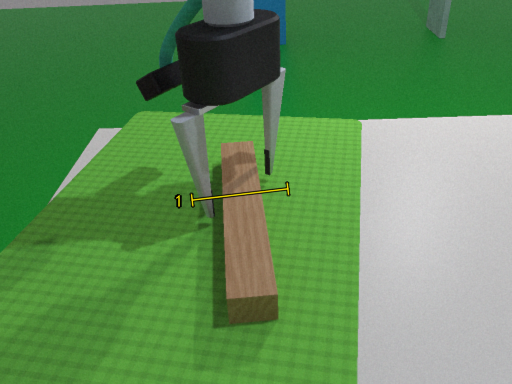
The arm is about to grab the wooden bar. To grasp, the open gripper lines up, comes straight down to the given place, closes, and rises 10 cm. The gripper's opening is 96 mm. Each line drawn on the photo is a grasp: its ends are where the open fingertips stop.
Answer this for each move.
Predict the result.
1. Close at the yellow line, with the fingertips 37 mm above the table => The fingers miss it, and close on air.
